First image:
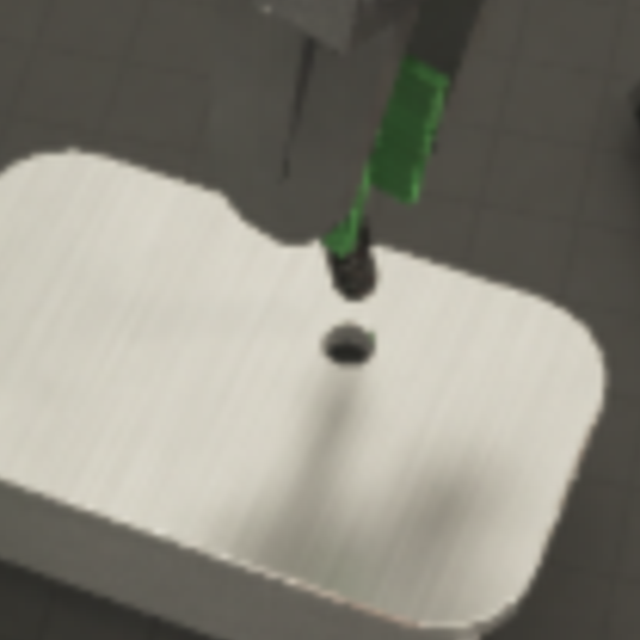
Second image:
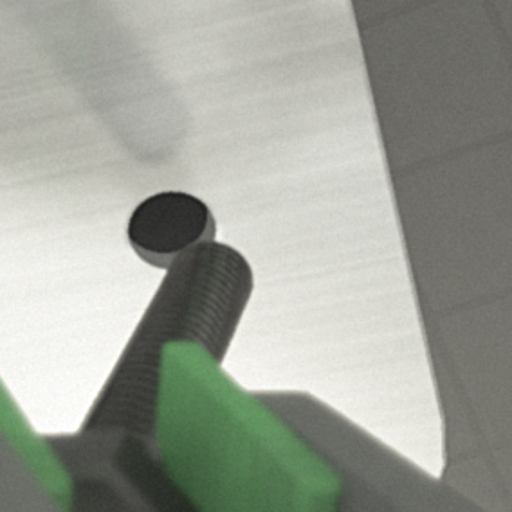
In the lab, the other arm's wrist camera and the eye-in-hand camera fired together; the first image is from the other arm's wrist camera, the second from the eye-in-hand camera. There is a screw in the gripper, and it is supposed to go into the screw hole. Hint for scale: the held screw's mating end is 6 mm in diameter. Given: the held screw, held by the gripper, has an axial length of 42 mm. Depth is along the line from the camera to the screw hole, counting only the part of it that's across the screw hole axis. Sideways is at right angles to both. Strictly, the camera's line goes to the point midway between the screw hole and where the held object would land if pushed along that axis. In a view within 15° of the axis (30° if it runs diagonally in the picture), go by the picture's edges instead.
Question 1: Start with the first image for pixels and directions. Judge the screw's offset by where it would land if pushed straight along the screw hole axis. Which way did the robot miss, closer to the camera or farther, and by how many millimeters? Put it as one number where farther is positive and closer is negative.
+1.2 mm
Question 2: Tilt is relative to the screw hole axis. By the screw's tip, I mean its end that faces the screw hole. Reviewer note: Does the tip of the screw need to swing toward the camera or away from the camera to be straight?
The tip needs to swing 17° toward the camera.
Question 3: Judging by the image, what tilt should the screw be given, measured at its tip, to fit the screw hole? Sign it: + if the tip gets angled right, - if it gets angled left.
-8°
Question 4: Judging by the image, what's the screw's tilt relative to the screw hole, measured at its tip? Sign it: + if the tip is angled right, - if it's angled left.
8°
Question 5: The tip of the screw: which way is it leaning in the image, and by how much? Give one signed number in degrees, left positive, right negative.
-8°
